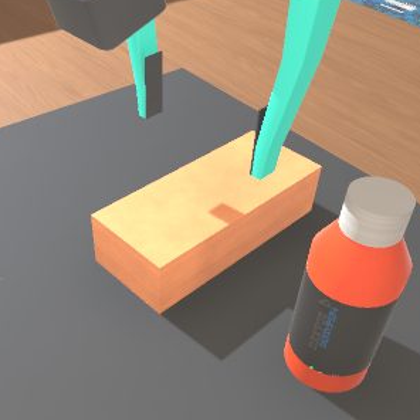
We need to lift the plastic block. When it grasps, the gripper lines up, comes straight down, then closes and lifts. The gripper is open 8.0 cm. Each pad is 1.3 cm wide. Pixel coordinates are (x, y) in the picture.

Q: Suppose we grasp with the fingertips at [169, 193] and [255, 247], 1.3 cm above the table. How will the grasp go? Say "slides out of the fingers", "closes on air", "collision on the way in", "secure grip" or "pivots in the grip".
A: secure grip
